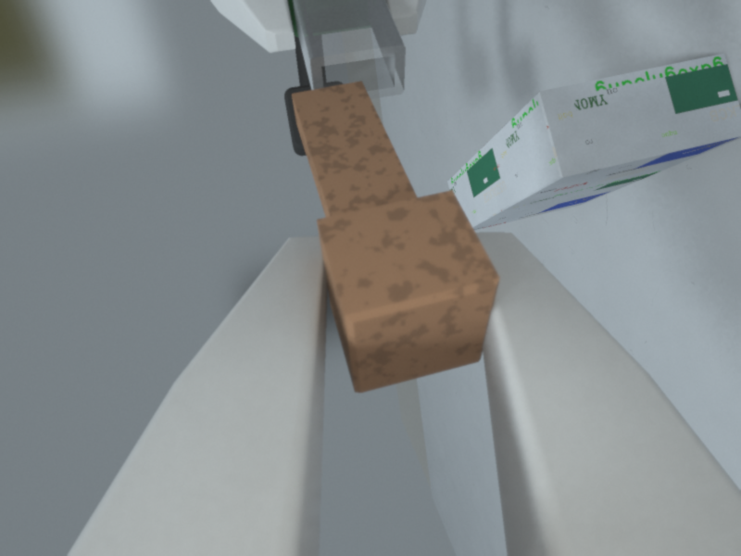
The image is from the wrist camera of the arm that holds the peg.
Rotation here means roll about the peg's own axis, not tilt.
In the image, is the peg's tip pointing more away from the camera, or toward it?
away
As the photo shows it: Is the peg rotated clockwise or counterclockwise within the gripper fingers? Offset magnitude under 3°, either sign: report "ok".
ok
